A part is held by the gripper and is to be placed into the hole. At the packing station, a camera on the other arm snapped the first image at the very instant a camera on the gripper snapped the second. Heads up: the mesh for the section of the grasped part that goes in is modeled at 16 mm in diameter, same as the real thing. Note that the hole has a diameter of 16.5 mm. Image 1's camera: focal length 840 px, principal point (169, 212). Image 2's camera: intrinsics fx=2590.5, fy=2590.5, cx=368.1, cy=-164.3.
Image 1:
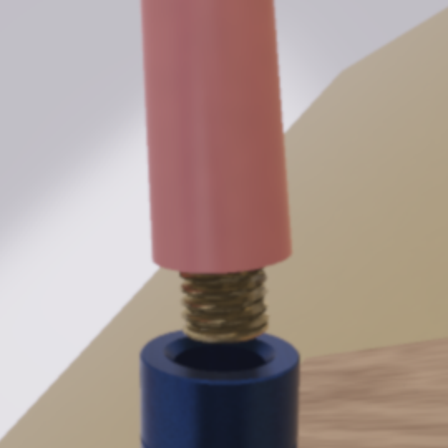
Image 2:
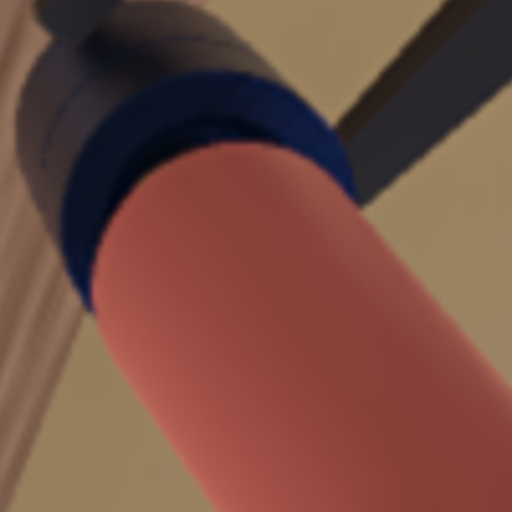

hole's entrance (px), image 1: (219, 351)
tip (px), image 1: (225, 329)
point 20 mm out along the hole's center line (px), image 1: (220, 241)
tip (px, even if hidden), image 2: (196, 233)
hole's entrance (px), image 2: (210, 218)
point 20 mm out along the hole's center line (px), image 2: (252, 276)
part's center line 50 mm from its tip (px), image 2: (348, 431)
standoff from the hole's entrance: 3.5 mm
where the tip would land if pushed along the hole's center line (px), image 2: (189, 223)
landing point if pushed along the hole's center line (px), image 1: (225, 348)

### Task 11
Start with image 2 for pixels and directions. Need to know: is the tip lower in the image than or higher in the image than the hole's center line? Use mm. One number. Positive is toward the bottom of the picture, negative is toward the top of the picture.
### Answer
+0.3

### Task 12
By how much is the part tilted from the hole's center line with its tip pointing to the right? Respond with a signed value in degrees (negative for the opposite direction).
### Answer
-3

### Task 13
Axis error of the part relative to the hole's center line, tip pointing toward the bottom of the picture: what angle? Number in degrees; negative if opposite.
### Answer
-2

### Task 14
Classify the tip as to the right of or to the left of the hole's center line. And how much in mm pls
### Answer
left, 2.0 mm

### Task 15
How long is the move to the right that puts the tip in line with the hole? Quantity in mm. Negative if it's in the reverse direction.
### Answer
+2.0
